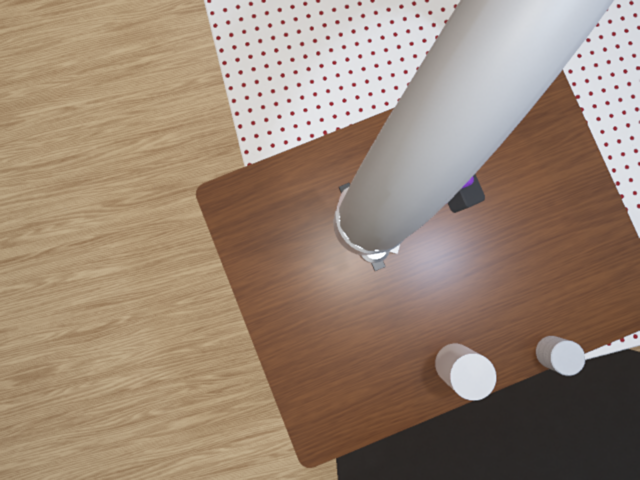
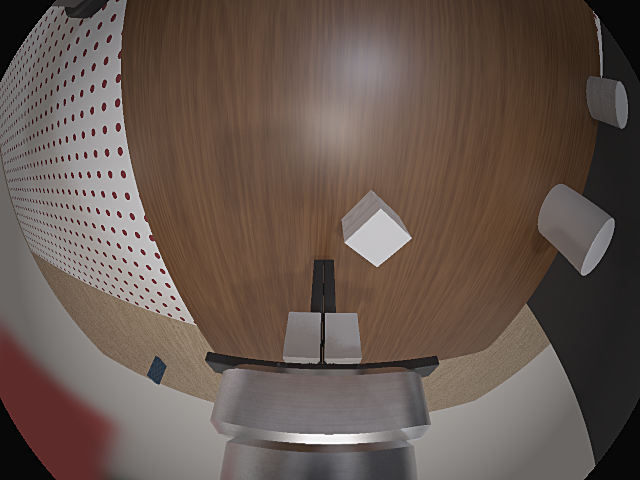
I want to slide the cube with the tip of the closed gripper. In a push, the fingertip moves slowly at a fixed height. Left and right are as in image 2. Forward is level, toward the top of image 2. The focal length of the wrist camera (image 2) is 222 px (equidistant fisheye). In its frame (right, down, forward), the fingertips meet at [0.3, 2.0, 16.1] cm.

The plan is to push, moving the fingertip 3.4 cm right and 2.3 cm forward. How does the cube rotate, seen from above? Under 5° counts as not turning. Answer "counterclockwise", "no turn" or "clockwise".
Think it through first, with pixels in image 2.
The push goes from [323, 267] to [373, 242].
In image 2, it goes mostly right.
The center of mass is at [374, 227]. Projected to the push's height, it's at [373, 223].
The push's line passes below the center of mass.
Pushing right, below the center of mass, turns it counterclockwise.
Answer: counterclockwise
